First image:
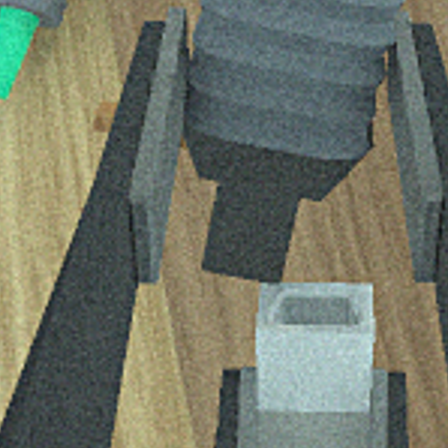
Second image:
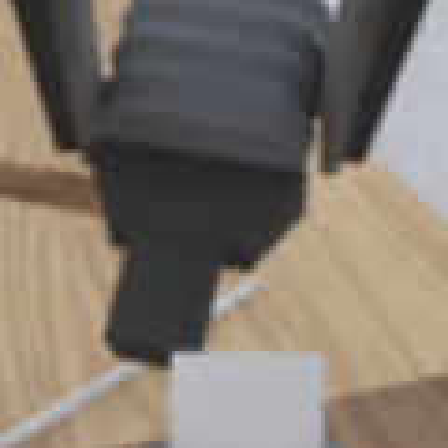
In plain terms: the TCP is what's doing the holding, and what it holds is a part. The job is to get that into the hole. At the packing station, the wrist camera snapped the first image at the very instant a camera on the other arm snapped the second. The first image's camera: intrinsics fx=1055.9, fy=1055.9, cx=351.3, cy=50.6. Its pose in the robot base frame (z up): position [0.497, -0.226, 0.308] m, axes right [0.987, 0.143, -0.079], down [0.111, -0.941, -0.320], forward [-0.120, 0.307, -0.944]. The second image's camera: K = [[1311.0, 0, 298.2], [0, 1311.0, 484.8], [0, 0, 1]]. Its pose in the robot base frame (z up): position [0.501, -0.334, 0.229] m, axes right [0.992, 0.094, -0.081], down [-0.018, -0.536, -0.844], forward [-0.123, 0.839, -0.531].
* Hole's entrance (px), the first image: (316, 306)
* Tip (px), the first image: (241, 268)
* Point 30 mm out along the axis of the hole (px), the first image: (320, 114)
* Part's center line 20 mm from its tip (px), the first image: (271, 134)
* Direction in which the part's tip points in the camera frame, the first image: [-0.22, 0.92, 0.33]
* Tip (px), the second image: (152, 357)
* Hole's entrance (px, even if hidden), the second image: (247, 365)
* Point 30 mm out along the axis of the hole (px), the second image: (249, 90)
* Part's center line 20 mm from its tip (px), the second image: (191, 197)
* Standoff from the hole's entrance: 1.9 mm
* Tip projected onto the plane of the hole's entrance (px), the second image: (152, 375)
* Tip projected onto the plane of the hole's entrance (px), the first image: (242, 279)
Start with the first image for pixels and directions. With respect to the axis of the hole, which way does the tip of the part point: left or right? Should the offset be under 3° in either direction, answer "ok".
Left
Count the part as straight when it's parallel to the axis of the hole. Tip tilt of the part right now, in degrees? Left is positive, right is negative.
+11.3°
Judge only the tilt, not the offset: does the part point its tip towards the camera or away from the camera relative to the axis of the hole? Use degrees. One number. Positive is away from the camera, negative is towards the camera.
-9.6
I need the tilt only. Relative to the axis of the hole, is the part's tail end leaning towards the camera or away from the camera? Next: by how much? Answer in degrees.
9.6° away
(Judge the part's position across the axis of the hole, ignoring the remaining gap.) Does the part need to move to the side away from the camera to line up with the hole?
No
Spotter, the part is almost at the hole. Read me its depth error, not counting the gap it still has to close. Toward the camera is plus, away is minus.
-5.3 mm
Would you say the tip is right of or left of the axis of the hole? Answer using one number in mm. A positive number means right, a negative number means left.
-9.7
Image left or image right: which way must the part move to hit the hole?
Image right
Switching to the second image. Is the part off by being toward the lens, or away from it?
Away from the lens, 5.2 mm.
